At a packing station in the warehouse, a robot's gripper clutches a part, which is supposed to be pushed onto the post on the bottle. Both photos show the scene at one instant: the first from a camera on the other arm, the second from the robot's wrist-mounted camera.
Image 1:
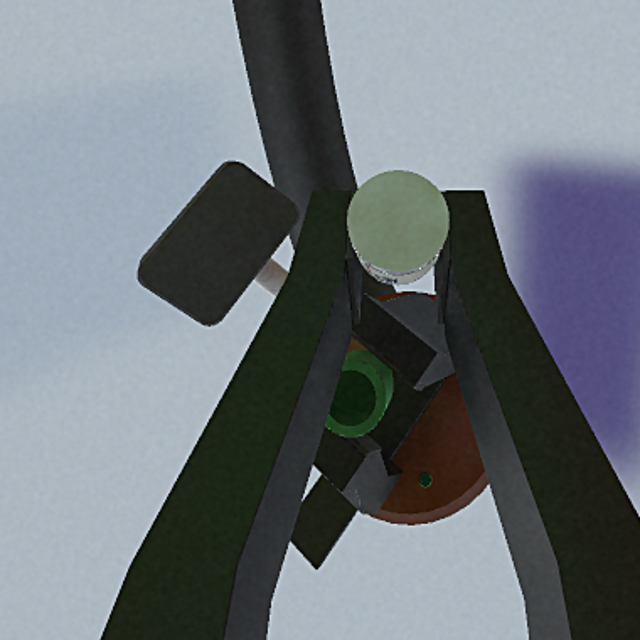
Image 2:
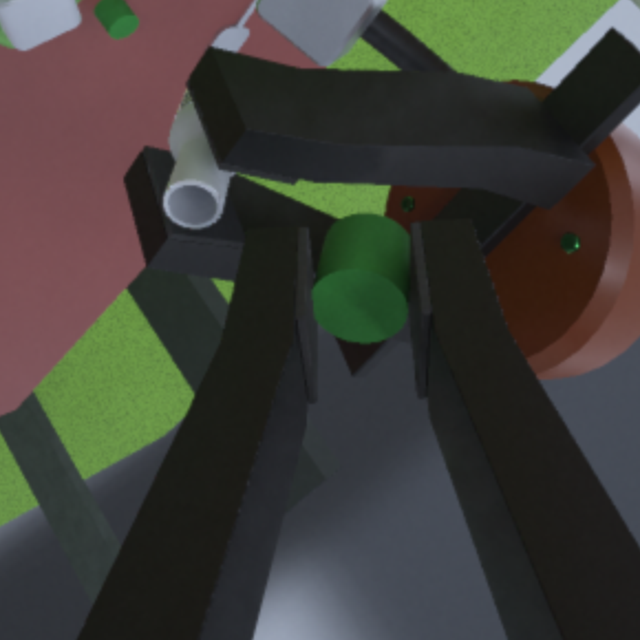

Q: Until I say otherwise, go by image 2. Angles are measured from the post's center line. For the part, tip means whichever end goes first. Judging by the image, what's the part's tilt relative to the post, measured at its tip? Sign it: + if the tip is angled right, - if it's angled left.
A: 8.6°

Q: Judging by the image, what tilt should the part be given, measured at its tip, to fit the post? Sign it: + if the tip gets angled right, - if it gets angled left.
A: -8.6°

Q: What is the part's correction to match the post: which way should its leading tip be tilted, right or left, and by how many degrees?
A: Left, 8.6 degrees

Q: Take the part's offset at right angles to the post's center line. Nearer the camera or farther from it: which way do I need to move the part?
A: Nearer the camera.

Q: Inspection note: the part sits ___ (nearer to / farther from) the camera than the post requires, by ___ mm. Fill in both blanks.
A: Farther from, 4.7 mm

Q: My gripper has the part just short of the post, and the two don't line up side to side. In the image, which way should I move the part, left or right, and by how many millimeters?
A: Left, 32.1 mm
